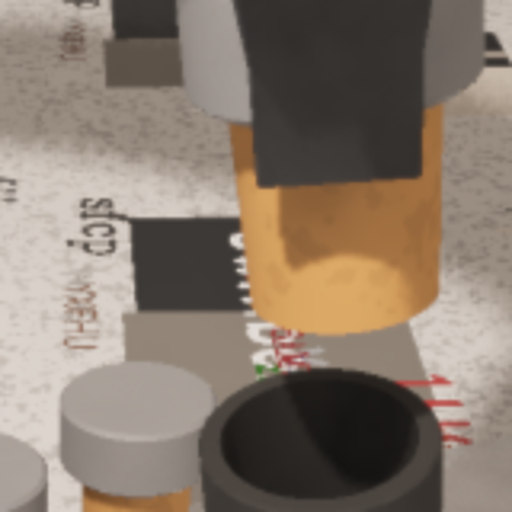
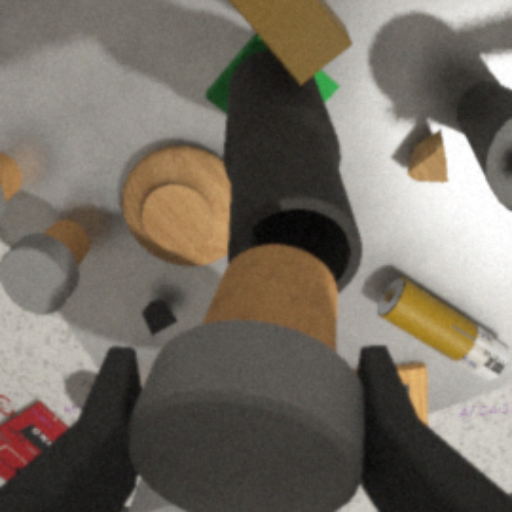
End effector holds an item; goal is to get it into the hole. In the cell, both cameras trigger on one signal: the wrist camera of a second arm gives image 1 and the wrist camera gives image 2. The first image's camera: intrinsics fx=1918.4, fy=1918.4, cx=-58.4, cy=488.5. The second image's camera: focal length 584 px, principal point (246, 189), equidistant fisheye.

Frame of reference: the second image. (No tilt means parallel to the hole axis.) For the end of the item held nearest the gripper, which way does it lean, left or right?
left
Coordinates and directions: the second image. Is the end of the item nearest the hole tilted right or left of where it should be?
right
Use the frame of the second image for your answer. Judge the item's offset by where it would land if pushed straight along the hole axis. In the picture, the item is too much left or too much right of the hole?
Too much left
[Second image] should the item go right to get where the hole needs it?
yes
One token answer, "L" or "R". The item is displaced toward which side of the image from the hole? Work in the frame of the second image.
L
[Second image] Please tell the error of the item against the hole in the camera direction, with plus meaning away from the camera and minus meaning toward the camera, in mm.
-4.4 mm
